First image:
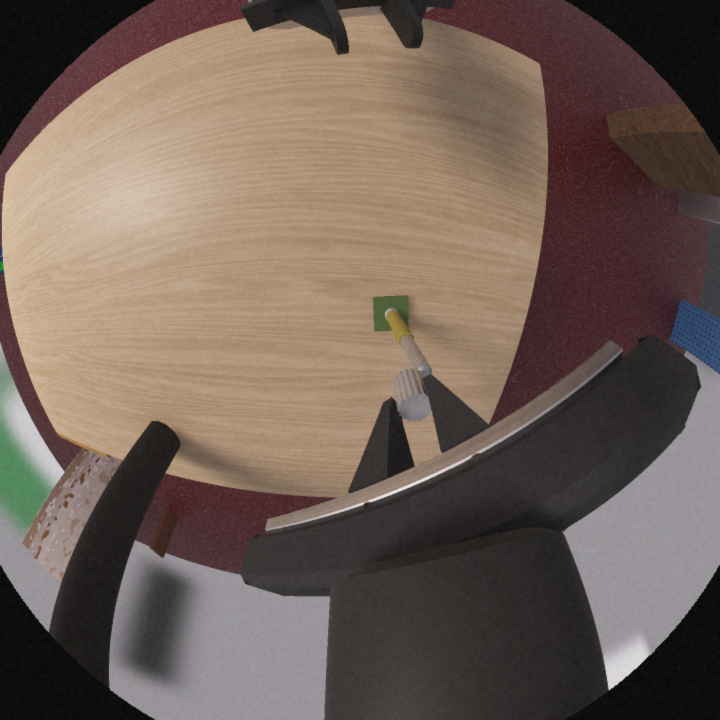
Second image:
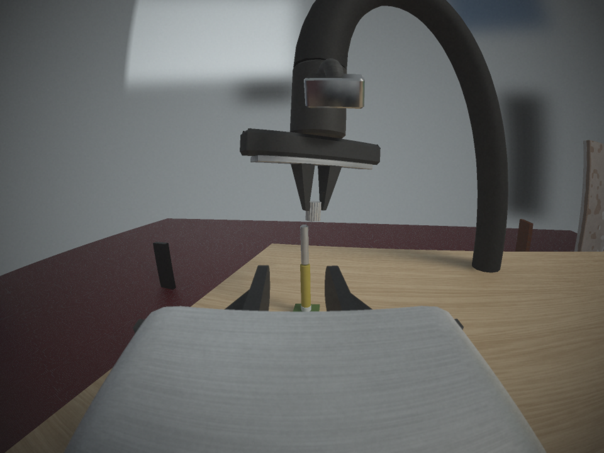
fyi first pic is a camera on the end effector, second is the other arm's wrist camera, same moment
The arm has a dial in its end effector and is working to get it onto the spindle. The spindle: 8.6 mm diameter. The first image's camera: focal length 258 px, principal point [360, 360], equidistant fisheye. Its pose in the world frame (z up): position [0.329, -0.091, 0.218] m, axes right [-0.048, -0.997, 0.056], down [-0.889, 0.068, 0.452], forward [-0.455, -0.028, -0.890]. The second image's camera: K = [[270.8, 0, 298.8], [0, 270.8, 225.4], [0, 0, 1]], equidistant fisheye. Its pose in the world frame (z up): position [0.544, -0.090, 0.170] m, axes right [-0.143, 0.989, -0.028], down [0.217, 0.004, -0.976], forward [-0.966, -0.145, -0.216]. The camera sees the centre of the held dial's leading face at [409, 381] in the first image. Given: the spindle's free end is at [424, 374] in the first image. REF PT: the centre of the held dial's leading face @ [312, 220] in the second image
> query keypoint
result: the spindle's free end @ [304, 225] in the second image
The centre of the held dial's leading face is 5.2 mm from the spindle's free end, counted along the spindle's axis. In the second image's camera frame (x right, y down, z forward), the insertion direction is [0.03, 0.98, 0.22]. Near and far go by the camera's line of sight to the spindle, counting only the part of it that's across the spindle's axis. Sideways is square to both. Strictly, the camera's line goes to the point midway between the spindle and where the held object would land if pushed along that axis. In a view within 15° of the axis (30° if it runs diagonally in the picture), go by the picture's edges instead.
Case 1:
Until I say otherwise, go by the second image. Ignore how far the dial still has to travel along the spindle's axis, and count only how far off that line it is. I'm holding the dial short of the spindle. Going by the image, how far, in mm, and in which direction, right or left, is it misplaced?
9 mm, right
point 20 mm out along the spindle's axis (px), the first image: [436, 396]
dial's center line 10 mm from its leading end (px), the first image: [412, 394]
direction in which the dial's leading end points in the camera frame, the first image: [0.01, -0.49, 0.87]
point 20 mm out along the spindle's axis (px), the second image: [303, 206]
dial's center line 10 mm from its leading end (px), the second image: [313, 211]
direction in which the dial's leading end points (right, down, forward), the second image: [-0.04, 0.98, 0.18]
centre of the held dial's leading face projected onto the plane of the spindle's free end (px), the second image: [313, 225]
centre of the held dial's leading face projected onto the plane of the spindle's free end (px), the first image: [406, 376]
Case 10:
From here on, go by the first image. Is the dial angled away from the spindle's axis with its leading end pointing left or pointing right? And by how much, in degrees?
4 degrees right
